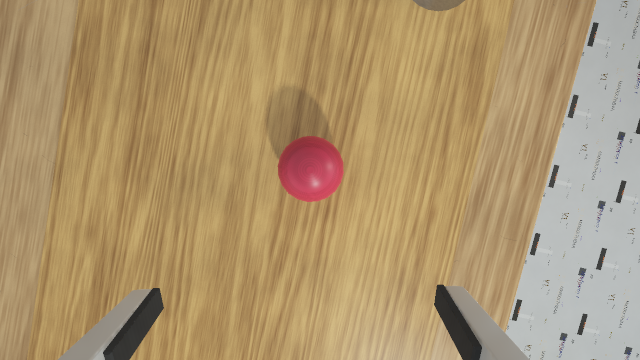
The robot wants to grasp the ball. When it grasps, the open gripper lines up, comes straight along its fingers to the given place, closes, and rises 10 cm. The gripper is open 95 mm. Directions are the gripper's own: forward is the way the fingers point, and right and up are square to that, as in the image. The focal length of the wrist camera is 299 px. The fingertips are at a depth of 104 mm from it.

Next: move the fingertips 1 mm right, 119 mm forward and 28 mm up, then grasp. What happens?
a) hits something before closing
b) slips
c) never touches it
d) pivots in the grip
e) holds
b
